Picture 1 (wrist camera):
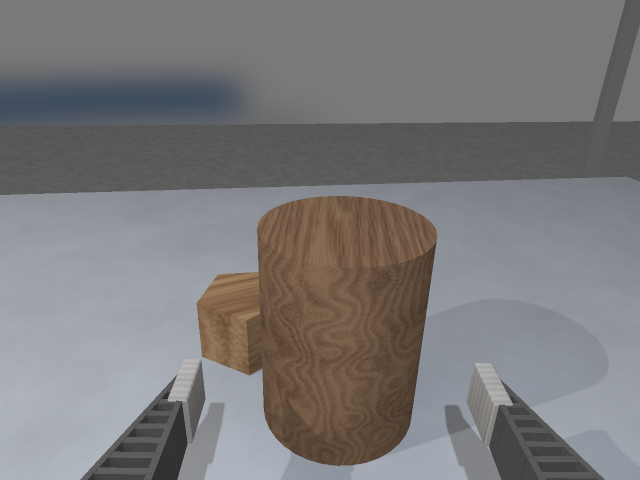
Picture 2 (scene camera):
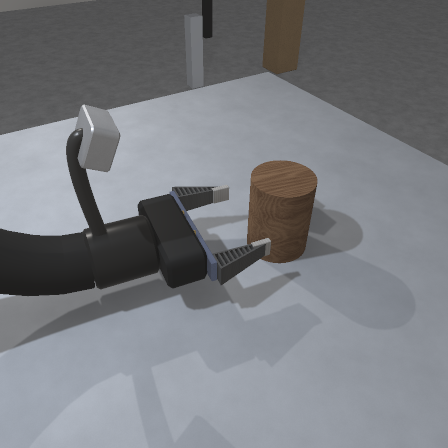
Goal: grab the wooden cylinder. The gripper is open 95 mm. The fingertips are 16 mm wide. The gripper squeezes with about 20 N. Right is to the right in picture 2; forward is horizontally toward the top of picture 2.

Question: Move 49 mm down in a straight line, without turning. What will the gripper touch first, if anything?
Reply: The table
